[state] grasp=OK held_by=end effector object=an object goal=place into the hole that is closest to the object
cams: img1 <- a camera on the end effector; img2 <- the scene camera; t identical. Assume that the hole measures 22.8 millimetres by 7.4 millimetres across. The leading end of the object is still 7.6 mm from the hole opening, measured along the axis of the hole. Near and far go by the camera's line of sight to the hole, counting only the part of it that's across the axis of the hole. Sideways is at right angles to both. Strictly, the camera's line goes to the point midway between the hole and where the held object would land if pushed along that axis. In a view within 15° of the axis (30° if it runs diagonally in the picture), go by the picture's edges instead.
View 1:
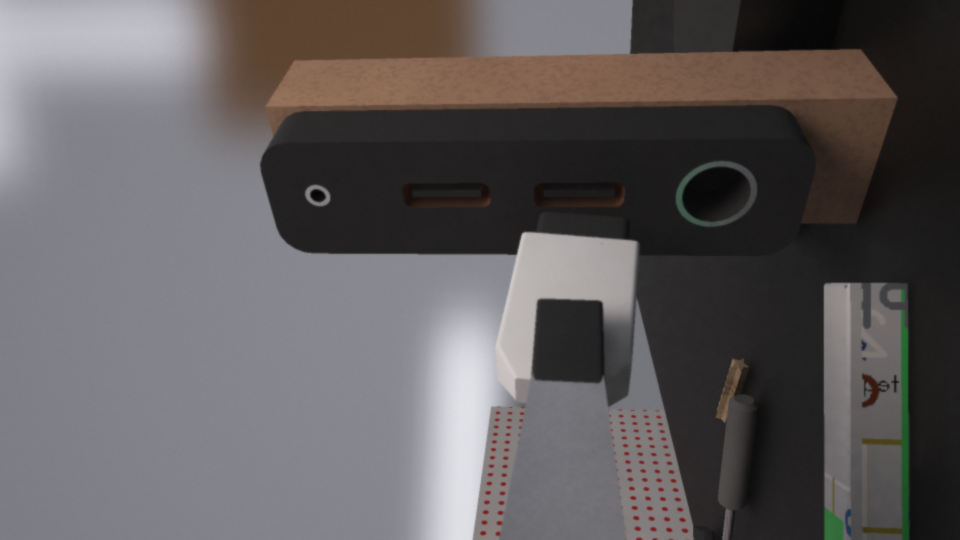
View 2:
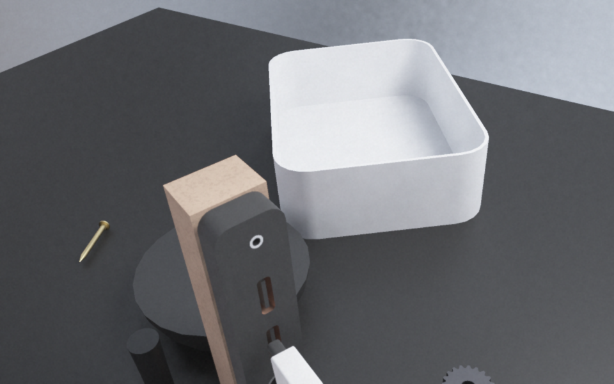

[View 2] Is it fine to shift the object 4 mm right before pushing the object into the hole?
Not yet. Swing the object's tail end 2° right and 8° to the far side, pivoting on its tip. Then make that move, and guide it straight in.
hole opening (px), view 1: (578, 195)
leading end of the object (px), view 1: (584, 224)
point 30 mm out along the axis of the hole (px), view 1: (581, 270)
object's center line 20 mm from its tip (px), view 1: (575, 281)
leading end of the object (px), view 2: (276, 357)
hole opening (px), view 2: (274, 342)
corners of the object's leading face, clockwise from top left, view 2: (266, 344), (279, 337), (286, 369), (274, 376)
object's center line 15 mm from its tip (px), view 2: (290, 376)
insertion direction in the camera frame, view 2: [-0.56, -0.46, 0.69]
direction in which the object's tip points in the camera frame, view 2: [-0.48, -0.39, 0.79]
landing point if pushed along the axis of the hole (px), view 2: (268, 347)
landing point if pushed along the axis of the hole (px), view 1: (583, 207)
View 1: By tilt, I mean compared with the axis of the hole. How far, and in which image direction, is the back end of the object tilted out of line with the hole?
7° to the left
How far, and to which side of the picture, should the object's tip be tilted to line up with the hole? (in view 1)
7° to the left
